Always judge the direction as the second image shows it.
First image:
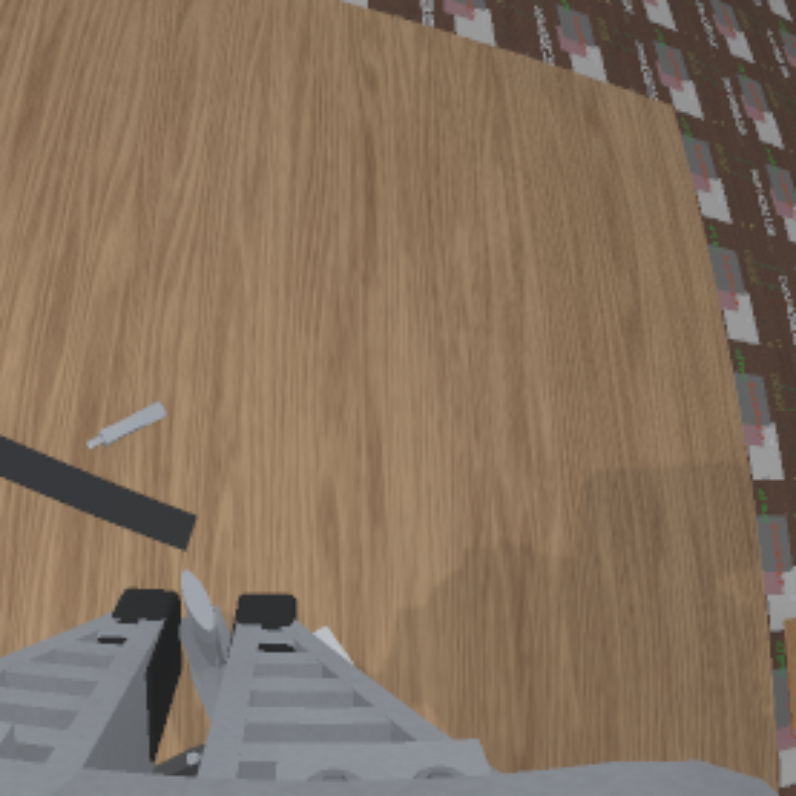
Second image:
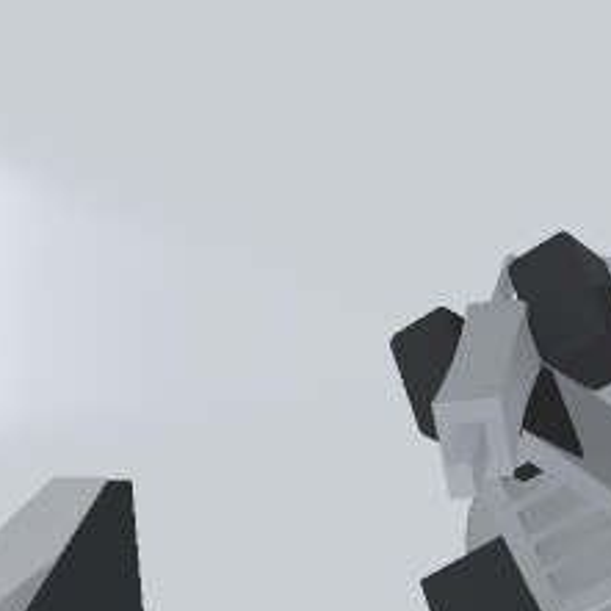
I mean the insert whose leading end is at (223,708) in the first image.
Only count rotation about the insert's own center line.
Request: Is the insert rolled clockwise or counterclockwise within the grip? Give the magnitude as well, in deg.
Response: clockwise, 25.3°
